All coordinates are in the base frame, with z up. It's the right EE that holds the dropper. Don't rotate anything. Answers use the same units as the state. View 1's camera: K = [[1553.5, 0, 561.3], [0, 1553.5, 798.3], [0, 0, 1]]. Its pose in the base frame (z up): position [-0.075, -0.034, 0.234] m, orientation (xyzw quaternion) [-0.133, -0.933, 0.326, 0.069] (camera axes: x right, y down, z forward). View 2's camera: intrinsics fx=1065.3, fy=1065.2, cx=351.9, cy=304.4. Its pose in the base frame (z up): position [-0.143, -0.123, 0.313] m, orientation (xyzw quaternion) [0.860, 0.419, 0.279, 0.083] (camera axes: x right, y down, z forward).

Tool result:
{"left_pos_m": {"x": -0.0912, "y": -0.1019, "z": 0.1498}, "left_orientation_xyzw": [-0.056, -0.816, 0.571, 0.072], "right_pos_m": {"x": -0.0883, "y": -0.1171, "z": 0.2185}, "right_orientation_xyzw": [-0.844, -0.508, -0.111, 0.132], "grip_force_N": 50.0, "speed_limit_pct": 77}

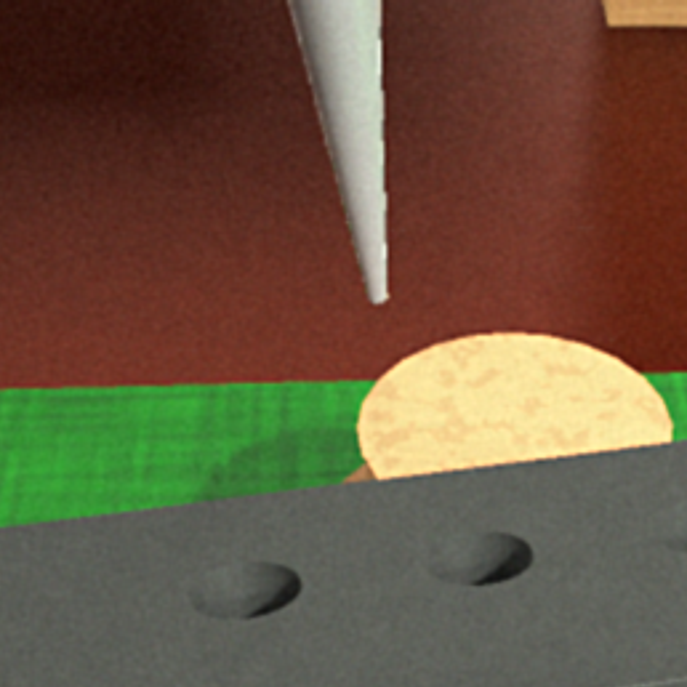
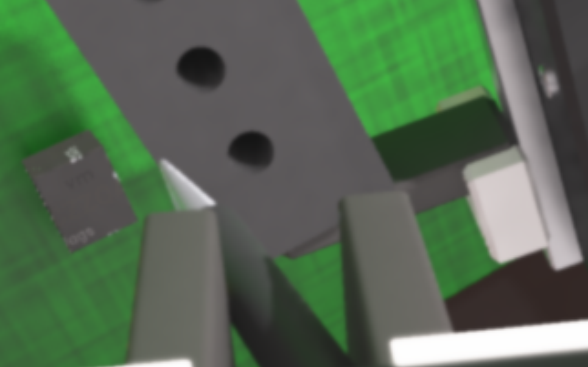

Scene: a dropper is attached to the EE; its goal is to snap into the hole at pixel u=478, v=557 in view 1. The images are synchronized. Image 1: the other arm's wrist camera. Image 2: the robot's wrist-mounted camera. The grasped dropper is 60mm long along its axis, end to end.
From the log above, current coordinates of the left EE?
{"x": -0.0912, "y": -0.1019, "z": 0.1498}
